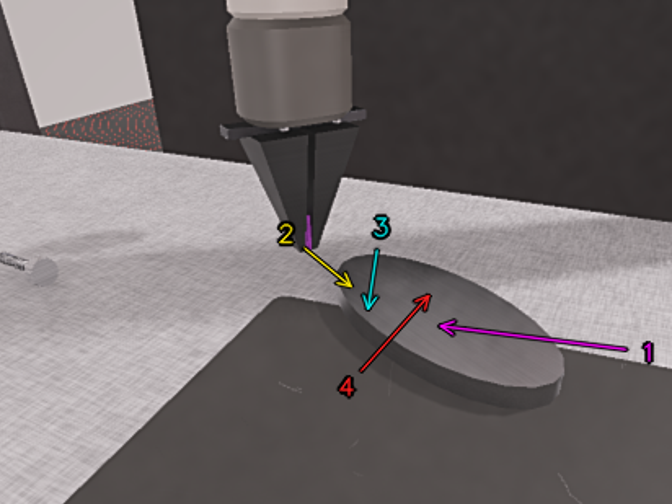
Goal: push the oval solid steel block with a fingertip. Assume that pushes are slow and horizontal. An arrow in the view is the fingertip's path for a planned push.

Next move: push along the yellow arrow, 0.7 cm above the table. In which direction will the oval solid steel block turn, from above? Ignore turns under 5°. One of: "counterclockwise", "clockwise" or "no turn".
no turn
